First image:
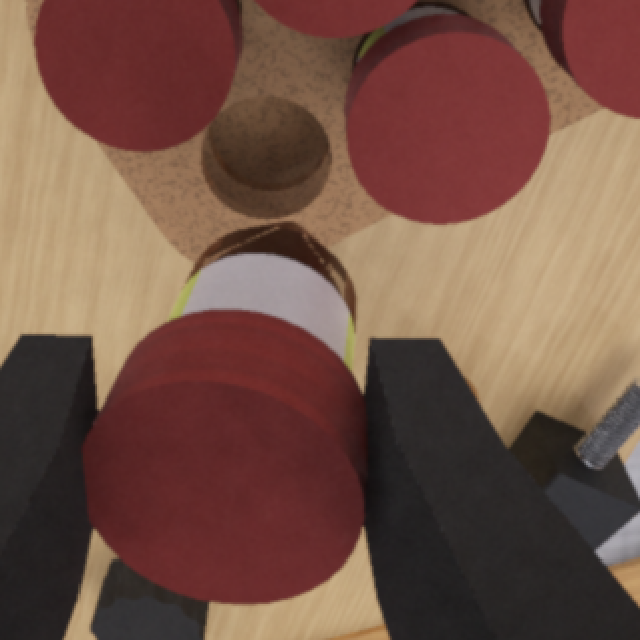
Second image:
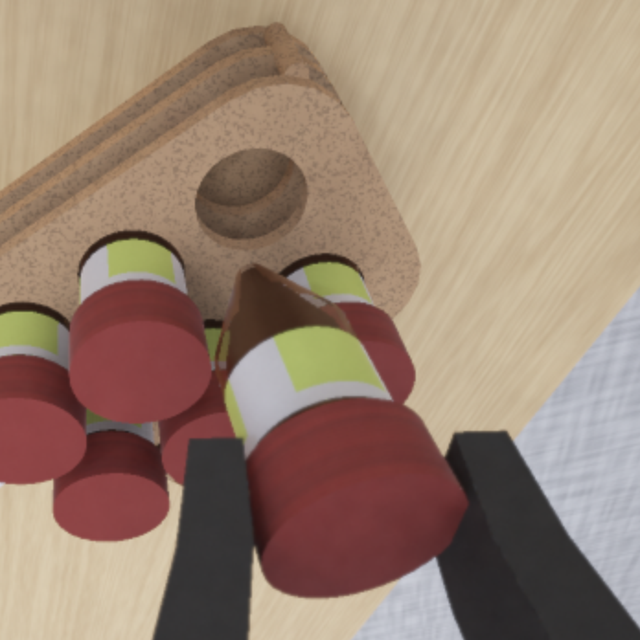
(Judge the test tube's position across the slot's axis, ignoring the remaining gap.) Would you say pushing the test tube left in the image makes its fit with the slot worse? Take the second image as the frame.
Yes

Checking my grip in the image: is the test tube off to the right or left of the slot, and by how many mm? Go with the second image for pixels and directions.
Left, 4.2 mm

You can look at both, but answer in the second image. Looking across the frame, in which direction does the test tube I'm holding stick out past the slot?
To the left.

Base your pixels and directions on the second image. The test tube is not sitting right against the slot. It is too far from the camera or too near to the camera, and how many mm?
Too near to the camera, by 3.5 mm.

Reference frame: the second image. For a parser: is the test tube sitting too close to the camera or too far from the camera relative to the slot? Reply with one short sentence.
It is too close to the camera.

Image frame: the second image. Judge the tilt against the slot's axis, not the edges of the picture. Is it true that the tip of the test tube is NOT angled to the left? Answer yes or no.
no

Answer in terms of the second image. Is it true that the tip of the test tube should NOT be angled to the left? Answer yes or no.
yes

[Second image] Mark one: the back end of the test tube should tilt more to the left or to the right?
left
